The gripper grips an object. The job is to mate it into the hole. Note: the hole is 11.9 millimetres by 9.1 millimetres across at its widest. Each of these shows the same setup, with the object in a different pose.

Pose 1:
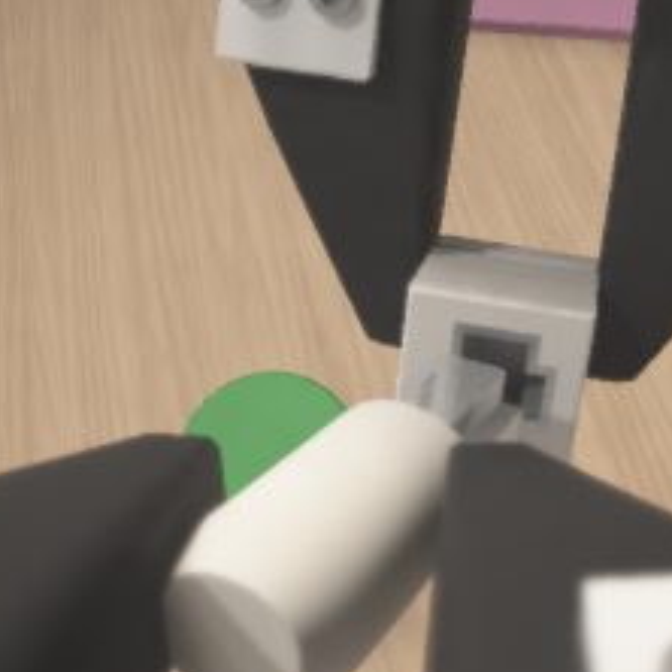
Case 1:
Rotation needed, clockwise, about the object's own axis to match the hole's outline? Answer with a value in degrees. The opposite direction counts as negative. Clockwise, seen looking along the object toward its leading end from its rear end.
-1
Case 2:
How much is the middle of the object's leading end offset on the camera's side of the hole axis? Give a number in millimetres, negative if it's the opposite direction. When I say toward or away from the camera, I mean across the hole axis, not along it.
+1
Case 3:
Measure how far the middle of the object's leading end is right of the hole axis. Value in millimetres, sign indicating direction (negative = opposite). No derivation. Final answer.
-2

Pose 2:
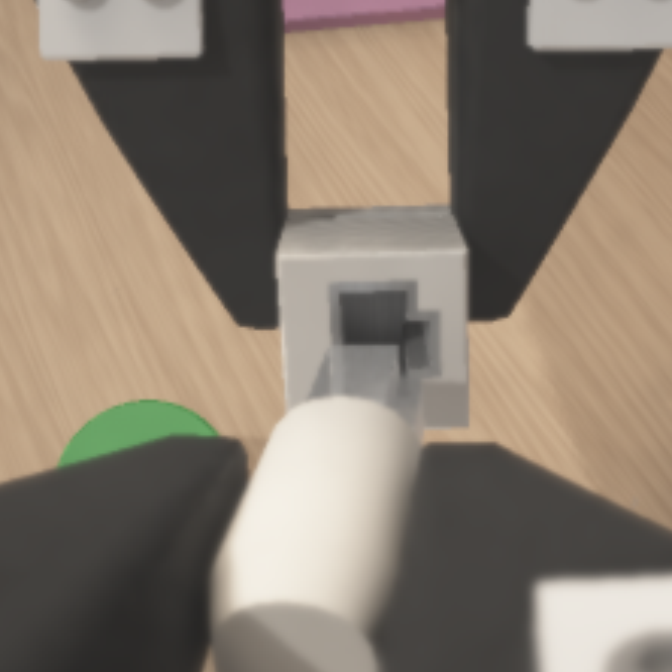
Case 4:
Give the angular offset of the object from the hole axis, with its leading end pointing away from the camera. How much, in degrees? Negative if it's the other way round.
-1
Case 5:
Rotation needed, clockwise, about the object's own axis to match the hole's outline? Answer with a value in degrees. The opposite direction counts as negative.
+1
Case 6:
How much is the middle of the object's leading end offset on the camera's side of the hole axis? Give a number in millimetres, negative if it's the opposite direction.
-3
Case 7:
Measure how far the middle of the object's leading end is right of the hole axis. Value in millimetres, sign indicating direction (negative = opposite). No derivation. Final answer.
-1

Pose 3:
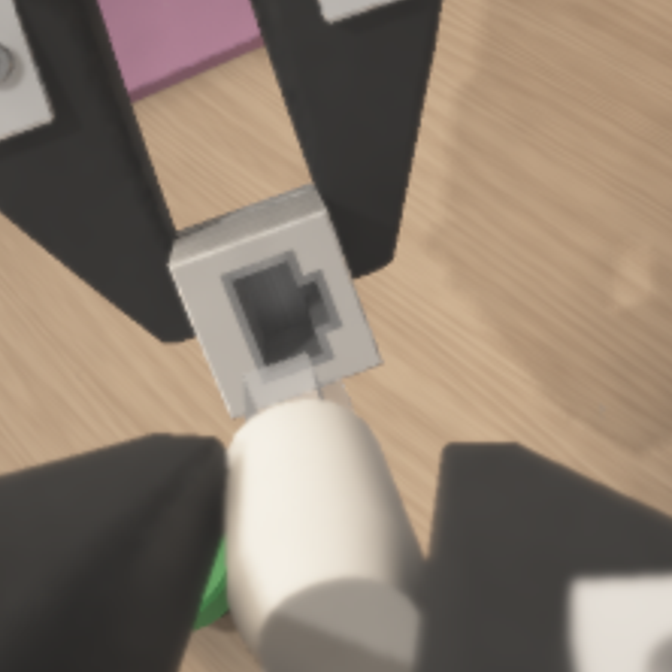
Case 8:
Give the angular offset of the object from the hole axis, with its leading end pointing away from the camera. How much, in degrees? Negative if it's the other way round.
0
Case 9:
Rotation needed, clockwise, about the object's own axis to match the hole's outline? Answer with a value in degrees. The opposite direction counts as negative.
-1
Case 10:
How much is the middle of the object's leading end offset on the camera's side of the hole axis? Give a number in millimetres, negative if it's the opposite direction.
-4
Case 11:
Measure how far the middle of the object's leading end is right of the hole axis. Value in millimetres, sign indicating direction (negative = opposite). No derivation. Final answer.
0

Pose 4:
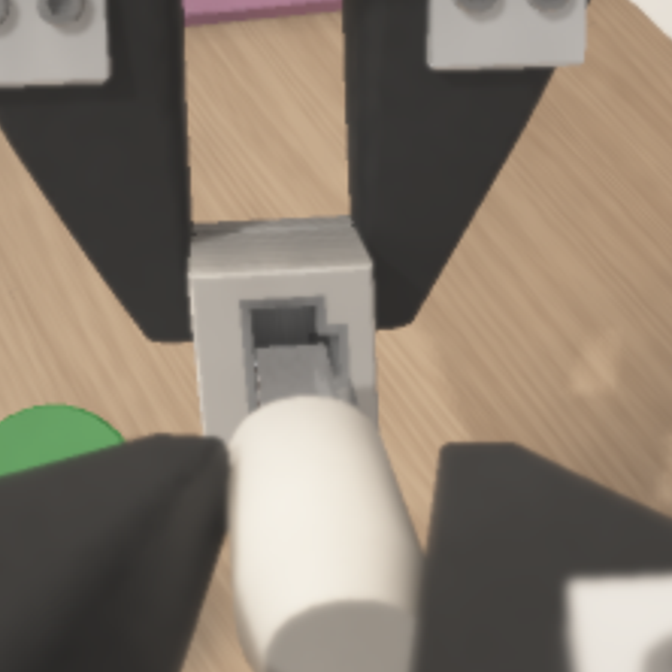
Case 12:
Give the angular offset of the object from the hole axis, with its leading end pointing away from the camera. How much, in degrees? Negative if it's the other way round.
0
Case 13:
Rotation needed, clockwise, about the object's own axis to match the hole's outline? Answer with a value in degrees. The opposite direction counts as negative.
0
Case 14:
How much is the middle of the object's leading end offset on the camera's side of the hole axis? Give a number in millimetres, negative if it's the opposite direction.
0
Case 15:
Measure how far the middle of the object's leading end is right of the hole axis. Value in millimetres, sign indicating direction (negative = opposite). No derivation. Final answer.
0

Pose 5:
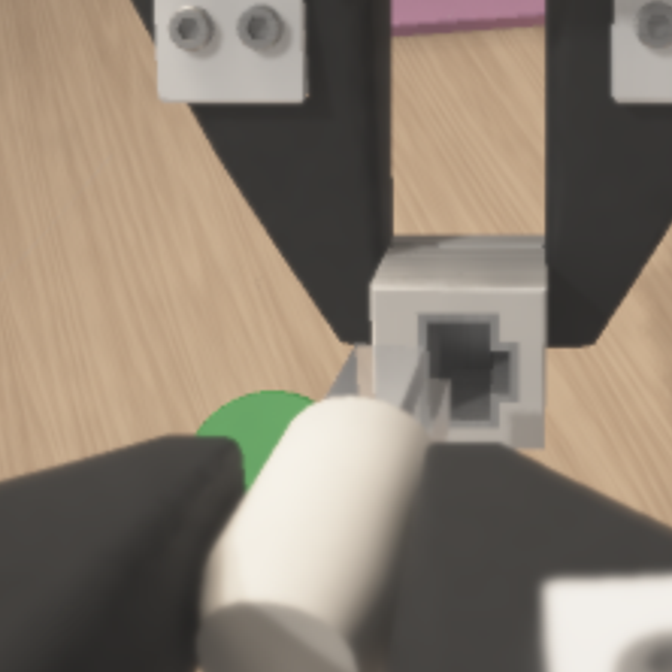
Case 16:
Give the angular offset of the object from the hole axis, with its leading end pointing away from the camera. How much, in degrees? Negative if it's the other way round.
-1
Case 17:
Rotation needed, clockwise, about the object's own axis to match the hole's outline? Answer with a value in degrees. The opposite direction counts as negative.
0
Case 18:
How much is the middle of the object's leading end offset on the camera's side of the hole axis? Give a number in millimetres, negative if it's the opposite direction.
+3
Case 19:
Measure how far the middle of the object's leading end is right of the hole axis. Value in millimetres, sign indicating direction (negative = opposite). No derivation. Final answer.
-6

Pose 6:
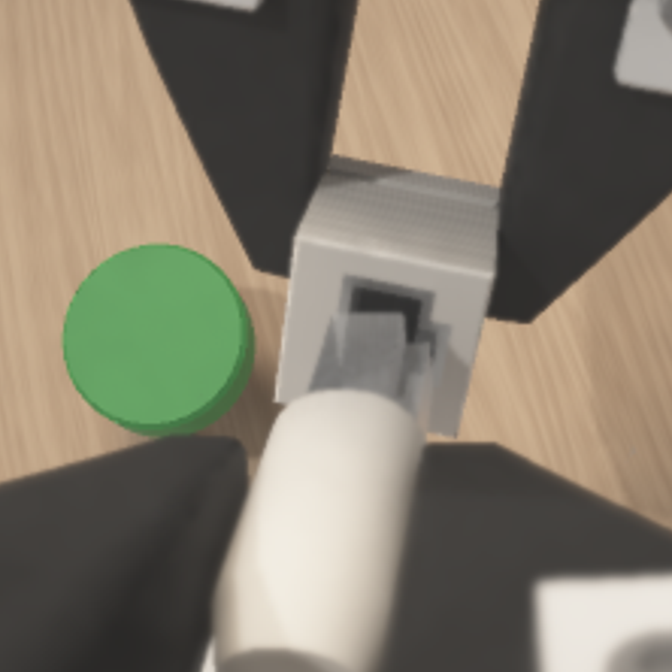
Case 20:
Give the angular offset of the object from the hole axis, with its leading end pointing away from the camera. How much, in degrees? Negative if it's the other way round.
0
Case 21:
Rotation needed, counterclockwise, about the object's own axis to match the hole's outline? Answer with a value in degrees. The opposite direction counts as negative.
-14
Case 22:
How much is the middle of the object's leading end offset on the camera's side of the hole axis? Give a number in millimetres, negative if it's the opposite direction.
0
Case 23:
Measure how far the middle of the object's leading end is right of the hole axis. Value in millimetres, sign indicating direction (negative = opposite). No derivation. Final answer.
0
